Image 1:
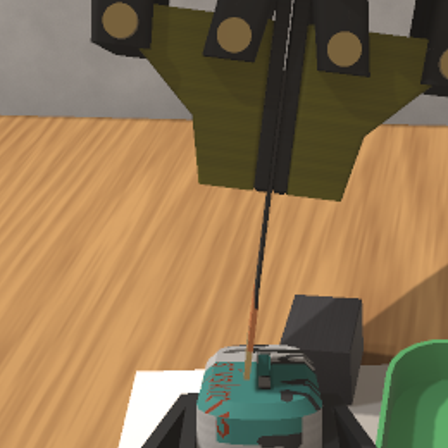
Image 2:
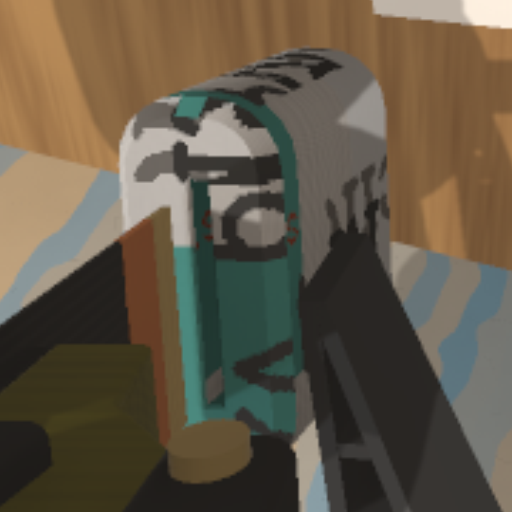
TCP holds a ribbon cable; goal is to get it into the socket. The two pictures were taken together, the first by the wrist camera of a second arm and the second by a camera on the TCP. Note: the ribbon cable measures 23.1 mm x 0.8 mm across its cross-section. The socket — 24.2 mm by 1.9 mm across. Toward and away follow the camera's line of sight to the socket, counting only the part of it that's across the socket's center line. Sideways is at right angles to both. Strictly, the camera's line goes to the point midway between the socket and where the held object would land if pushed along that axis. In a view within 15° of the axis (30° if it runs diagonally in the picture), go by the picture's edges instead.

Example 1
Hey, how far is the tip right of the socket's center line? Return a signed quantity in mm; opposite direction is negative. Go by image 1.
-2.6
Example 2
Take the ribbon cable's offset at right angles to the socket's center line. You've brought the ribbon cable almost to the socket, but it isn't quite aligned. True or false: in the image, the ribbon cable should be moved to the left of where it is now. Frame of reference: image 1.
False
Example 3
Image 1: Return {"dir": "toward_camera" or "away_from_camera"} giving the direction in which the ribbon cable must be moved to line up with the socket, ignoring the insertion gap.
{"dir": "away_from_camera"}
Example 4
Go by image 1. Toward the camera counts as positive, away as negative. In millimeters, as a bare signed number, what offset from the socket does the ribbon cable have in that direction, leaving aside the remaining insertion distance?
1.5
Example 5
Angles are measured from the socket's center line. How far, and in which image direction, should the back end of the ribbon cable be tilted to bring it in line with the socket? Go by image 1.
6.9° to the left
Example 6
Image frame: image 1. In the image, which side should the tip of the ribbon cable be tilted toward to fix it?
Right
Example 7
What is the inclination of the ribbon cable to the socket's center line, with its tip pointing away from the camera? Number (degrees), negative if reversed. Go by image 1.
0.3
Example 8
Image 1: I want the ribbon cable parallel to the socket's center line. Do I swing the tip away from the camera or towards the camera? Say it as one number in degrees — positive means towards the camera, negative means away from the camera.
0.3
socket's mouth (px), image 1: (264, 369)
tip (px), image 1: (247, 361)
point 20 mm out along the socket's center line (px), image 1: (265, 238)
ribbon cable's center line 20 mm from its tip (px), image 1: (264, 229)
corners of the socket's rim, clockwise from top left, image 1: (258, 352), (270, 352), (271, 389), (258, 389)
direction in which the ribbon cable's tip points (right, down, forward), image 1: [-0.12, 0.99, 0.10]
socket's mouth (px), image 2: (206, 296)
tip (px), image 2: (175, 316)
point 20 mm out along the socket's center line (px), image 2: (85, 387)
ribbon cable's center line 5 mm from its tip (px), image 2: (153, 337)
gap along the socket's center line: 1.7 mm
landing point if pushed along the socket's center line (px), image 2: (183, 309)
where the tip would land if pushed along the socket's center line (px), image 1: (247, 372)
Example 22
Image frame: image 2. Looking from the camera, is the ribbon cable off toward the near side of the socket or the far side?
Far side
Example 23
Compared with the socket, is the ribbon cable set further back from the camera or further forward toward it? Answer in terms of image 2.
Further back
